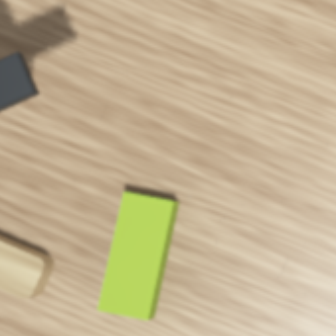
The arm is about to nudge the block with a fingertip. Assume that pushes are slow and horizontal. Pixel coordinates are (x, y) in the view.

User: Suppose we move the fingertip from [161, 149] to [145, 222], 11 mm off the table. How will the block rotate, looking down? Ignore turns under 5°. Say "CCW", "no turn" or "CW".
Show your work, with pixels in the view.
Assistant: In the view, it goes mostly down.
The center of mass is at [139, 255].
The push's line passes through the center of mass.
Pushing down, through the center of mass, slides it with almost no turn.
Answer: no turn
